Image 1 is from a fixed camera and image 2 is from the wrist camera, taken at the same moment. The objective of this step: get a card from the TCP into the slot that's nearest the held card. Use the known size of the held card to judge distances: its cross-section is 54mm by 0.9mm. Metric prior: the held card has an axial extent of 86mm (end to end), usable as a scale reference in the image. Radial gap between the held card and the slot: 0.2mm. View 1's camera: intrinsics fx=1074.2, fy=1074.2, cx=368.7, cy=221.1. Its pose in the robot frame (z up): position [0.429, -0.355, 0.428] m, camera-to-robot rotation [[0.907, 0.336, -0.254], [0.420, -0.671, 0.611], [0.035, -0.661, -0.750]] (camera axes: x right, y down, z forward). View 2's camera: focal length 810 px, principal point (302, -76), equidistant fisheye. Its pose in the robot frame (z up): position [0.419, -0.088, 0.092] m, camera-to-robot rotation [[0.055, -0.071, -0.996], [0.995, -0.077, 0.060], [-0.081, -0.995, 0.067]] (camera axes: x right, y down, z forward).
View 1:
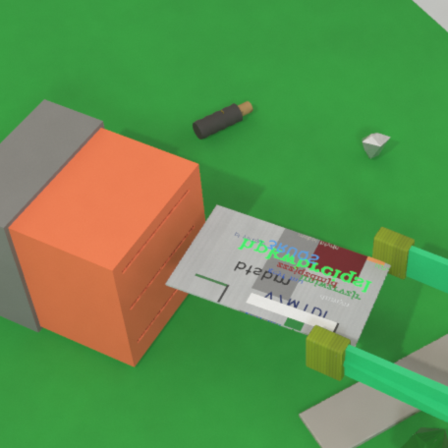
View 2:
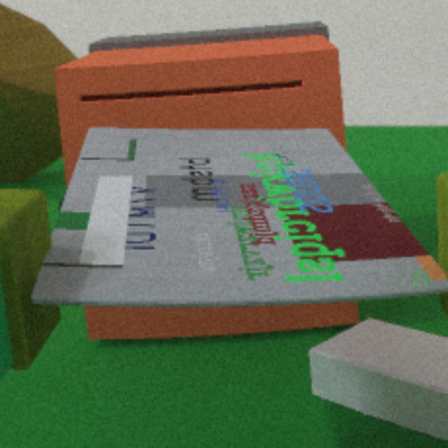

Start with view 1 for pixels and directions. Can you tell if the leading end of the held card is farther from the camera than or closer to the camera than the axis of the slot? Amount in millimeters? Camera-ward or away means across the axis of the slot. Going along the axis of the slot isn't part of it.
Farther, 8.7 mm

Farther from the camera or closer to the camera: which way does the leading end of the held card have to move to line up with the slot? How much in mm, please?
Closer, 8.7 mm

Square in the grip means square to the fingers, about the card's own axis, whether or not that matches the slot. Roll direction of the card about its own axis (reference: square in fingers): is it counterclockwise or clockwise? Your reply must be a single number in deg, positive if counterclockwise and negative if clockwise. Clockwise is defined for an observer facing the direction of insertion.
-5

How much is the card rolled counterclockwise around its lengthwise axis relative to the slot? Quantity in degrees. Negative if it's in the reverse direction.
-6

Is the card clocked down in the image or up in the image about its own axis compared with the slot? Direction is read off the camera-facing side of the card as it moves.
Up

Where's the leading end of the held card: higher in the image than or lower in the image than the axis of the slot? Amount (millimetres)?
Lower, 0.1 mm

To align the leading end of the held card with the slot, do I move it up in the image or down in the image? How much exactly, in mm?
Up, 0.1 mm

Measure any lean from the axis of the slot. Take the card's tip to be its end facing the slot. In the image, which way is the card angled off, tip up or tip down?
Tip down

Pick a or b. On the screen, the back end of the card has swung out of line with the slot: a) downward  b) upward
b

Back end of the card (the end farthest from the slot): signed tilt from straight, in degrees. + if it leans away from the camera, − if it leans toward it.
7°

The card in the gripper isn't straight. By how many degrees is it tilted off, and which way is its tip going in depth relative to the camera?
7°, tip toward the camera
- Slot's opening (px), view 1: (157, 229)
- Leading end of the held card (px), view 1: (191, 243)
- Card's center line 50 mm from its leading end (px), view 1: (296, 279)
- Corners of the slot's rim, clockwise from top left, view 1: (188, 189), (188, 191), (124, 271), (124, 269)
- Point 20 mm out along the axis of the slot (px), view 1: (196, 244)
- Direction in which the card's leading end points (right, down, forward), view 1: [-0.94, -0.32, 0.12]
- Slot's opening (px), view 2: (190, 92)
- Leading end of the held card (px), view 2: (209, 131)
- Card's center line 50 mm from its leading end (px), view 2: (226, 207)
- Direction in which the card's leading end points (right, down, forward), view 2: [-0.17, -0.01, 0.99]
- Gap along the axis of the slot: 14.0 mm
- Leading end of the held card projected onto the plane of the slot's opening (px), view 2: (212, 120)
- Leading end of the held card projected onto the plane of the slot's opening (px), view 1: (165, 232)
